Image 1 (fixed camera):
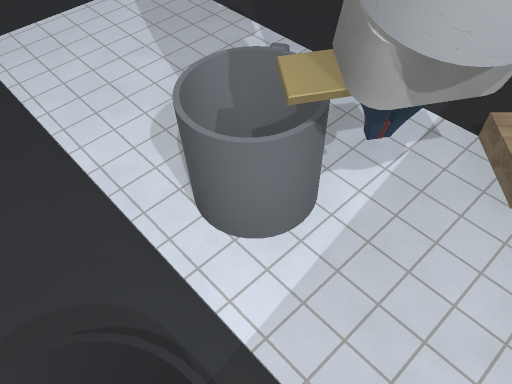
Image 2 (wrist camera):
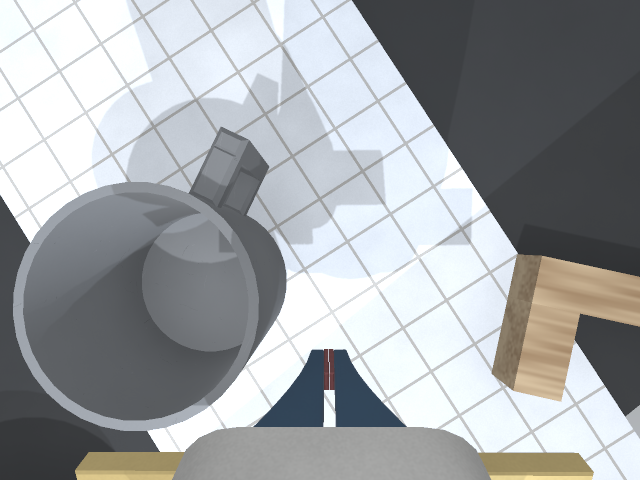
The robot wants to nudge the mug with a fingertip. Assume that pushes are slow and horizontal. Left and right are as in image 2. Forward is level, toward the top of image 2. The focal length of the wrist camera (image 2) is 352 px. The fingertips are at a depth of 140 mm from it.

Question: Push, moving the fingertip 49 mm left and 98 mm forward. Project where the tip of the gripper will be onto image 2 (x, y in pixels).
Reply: (207, 110)

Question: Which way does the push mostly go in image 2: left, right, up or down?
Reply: up

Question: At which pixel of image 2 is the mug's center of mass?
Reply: (194, 277)

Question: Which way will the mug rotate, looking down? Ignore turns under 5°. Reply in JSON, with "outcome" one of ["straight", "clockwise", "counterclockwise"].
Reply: {"outcome": "counterclockwise"}

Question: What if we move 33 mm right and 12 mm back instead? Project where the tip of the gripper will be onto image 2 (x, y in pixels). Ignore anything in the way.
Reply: (411, 386)

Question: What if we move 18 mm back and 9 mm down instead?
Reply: (328, 391)
